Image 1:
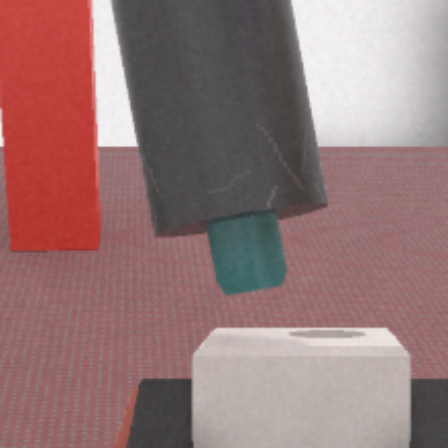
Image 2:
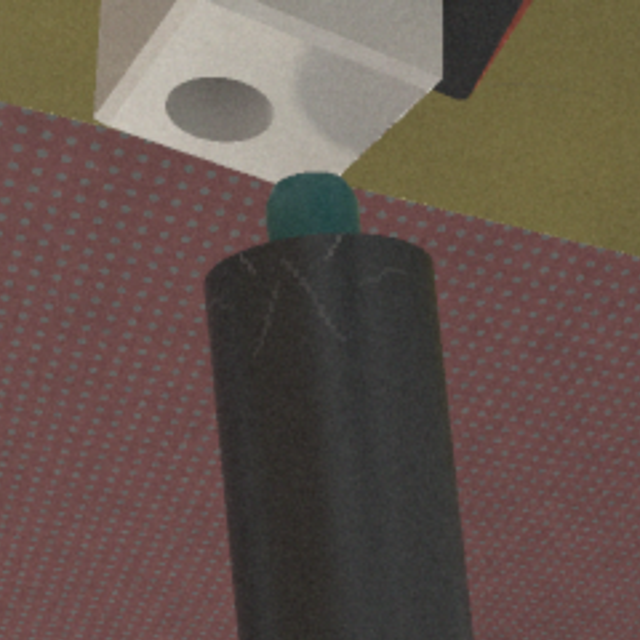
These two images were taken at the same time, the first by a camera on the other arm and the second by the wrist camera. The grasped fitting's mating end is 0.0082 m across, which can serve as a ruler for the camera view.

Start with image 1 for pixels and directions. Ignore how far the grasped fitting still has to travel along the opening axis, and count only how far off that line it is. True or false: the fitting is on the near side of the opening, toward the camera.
True
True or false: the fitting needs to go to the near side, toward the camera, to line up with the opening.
False
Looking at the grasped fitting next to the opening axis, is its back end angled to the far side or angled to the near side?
far side
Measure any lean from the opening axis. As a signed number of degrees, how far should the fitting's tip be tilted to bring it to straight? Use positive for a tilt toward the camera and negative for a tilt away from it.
-4°
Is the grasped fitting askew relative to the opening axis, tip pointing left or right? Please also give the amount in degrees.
10° right
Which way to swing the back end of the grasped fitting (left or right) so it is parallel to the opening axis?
right
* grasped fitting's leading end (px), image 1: [254, 290]
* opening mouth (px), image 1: [327, 334]
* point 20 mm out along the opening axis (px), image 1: [327, 157]
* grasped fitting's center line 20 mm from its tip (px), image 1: [222, 115]
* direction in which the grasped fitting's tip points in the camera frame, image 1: [0.18, 0.98, 0.03]
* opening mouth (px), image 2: [219, 110]
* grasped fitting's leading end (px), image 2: [309, 187]
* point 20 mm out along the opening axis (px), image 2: [210, 326]
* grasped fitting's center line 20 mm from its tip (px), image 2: [332, 413]
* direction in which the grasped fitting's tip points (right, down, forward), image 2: [-0.10, -0.99, 0.06]
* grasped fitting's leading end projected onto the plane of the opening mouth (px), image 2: [311, 136]
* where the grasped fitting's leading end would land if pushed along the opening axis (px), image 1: [254, 334]
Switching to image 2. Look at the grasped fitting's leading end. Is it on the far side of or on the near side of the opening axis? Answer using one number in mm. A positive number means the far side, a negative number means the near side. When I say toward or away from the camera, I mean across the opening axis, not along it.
2.7
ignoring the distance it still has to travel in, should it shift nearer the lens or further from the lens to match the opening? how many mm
nearer the lens, 2.7 mm
